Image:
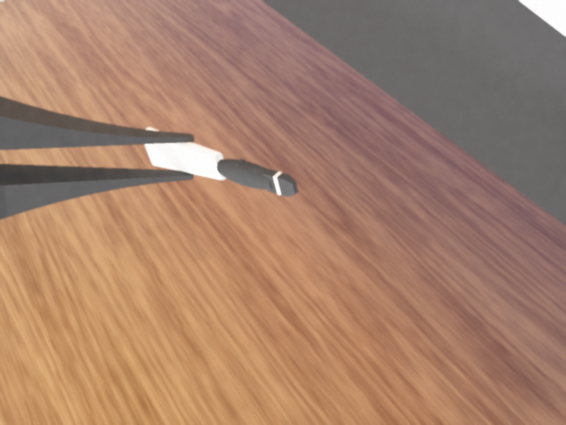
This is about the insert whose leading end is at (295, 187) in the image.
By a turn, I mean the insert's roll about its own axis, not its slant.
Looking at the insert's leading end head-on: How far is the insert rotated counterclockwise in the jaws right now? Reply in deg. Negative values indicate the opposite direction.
18
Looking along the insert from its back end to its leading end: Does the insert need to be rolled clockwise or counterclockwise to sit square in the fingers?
counterclockwise
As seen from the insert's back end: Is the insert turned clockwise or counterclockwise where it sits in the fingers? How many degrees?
18 degrees clockwise
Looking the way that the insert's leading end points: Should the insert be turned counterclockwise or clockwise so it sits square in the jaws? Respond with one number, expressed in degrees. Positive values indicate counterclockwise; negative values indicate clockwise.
18
